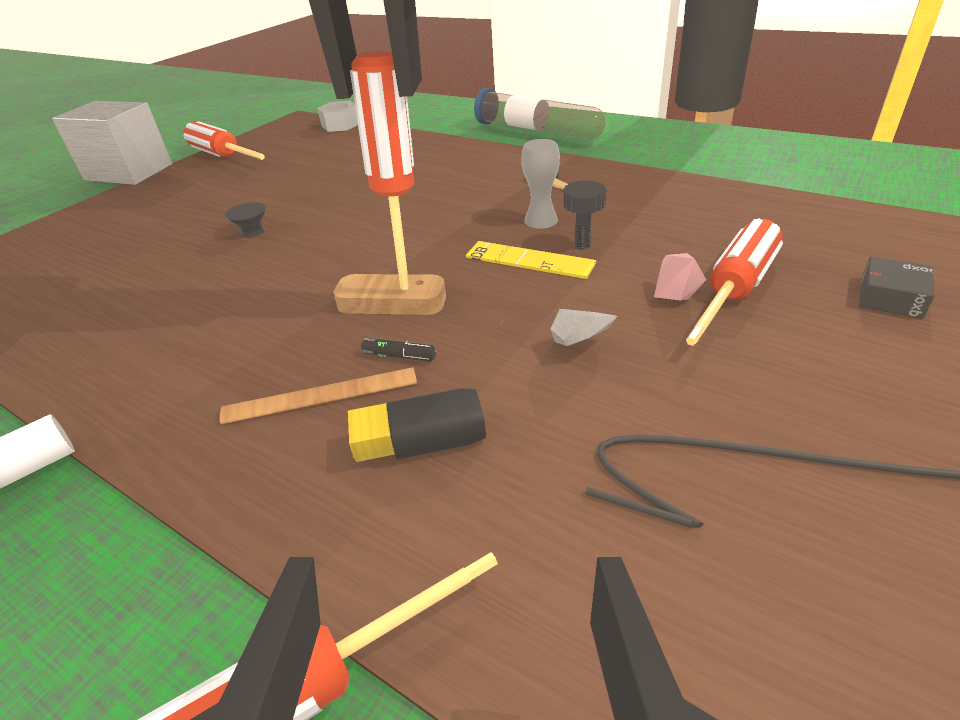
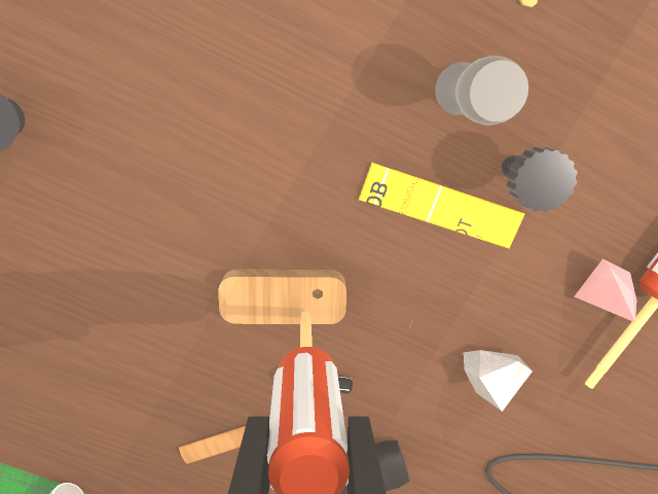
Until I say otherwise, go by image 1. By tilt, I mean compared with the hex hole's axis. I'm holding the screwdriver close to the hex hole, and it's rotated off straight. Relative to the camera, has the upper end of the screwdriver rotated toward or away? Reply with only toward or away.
away
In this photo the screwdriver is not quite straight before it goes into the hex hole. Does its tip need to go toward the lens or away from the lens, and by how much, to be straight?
Away from the lens, 2.9°
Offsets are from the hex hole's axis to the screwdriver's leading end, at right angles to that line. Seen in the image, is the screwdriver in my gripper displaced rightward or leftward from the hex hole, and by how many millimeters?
Leftward, 8.0 mm
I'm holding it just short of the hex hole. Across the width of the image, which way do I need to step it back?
To the right.
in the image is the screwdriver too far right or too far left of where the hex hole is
too far left
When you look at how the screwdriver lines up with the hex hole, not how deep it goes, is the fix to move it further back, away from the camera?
Yes
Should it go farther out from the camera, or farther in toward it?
Farther out from the camera, 7.2 mm.
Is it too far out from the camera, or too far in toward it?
Too far in toward the camera, 7.2 mm.
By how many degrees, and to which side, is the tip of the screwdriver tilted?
2.7° to the left
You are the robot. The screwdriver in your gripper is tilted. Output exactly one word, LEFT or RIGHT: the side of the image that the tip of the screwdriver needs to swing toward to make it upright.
RIGHT
